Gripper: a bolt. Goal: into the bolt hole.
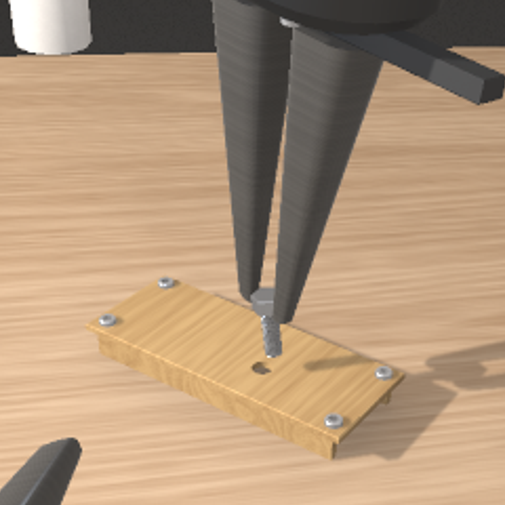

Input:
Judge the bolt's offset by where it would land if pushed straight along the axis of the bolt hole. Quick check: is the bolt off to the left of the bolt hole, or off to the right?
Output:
It's off to the right.
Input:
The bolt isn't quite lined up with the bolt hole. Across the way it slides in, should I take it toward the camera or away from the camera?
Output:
away
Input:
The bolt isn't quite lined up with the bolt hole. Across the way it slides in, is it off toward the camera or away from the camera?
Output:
toward
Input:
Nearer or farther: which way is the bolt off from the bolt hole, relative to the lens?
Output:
Nearer
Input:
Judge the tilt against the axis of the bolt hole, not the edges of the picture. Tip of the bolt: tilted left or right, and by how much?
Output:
Right by 6.4°
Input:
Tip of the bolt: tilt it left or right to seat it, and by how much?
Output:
Left by 6.4°
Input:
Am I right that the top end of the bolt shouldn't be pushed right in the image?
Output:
No
